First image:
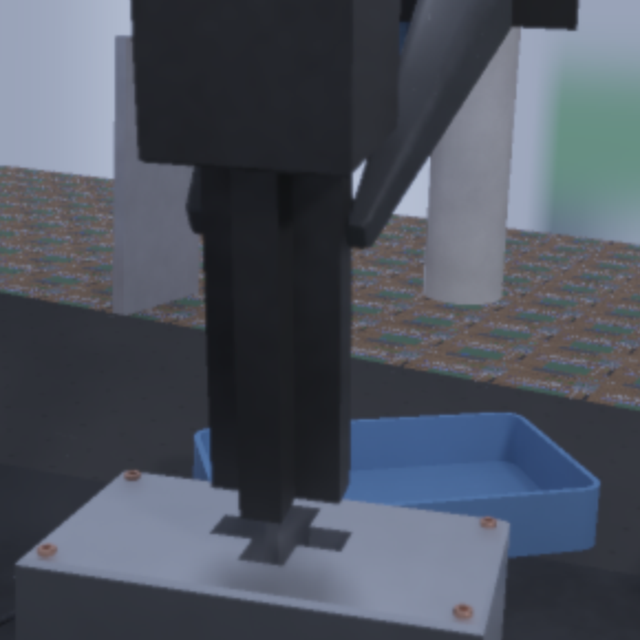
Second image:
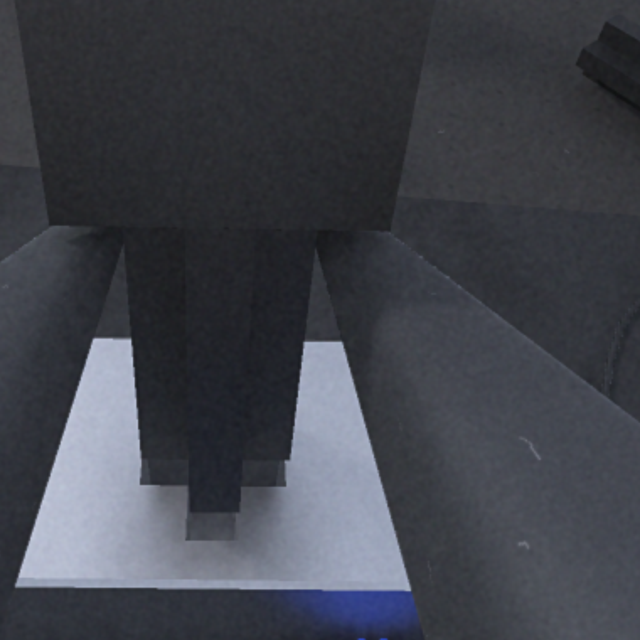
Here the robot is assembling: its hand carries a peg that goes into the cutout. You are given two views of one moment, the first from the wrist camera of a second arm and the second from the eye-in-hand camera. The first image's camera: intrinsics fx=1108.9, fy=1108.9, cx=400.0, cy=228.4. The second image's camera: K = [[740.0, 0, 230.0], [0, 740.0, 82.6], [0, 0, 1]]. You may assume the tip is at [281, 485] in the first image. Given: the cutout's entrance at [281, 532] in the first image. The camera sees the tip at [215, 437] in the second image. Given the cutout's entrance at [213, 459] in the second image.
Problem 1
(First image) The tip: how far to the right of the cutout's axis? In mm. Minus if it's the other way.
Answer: -0.5
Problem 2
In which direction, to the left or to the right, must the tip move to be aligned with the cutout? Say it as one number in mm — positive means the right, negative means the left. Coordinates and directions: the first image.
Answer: 0.5
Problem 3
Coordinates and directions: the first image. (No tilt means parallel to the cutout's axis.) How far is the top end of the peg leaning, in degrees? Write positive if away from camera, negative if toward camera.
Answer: -8°
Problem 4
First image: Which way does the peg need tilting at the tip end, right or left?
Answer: Left
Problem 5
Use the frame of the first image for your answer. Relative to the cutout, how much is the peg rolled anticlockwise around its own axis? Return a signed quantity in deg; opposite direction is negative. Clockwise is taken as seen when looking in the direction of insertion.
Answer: 0
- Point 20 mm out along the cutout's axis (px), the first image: [284, 460]
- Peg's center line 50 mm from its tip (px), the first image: [278, 307]
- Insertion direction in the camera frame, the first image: [-0.05, 0.98, 0.17]
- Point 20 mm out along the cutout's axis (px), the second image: [213, 424]
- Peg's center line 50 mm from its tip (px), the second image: [218, 295]
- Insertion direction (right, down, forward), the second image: [-0.02, 0.75, 0.67]
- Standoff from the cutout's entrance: 13.1 mm
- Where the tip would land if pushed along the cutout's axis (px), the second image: [215, 460]
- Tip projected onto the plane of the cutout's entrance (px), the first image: [279, 532]
